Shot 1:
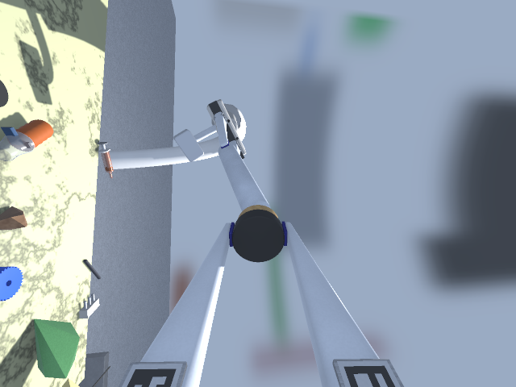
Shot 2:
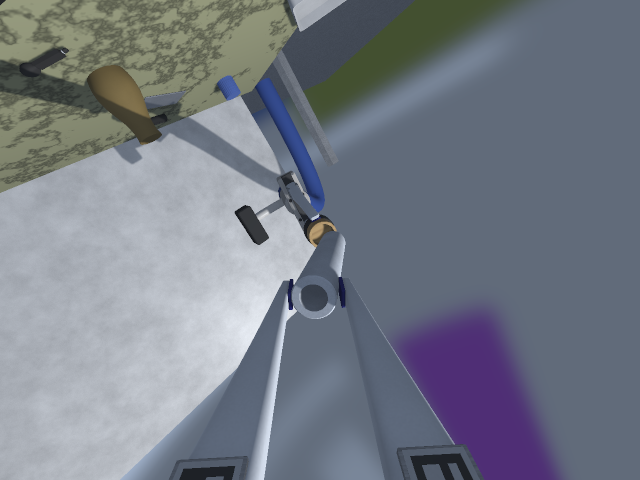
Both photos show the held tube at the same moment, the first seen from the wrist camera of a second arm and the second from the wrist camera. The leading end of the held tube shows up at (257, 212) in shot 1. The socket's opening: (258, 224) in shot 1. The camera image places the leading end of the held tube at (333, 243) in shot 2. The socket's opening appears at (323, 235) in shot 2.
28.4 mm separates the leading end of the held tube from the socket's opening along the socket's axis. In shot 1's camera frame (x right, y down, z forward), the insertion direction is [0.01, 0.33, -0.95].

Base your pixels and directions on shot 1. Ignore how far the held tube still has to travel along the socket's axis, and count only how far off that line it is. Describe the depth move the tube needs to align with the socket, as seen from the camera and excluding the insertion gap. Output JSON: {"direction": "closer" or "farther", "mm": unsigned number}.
{"direction": "closer", "mm": 2.9}
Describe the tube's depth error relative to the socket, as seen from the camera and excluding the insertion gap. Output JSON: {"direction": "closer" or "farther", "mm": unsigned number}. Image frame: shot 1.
{"direction": "farther", "mm": 2.9}
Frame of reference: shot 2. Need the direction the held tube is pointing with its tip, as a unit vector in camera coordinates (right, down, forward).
[0.12, -0.20, 0.97]
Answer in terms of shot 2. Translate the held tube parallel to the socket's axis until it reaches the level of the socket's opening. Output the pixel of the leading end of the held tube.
(325, 233)
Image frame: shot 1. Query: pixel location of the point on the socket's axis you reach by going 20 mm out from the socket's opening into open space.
(257, 213)
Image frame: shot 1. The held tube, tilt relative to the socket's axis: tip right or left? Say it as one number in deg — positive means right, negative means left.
17
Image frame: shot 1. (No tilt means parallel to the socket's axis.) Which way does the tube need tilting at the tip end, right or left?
Left
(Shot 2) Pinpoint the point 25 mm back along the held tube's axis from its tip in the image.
(331, 248)
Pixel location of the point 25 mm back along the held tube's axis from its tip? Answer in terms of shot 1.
(249, 196)
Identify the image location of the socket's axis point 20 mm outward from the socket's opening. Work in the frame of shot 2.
(328, 241)
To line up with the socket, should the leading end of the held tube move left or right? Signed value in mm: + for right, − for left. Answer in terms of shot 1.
0.3
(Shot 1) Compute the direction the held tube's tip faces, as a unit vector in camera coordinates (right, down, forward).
[0.31, 0.55, -0.78]
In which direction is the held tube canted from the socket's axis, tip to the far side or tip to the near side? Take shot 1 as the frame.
far side
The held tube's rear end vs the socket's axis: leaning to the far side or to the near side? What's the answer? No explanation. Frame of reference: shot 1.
near side
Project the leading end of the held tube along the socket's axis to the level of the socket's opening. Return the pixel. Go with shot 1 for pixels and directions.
(257, 227)
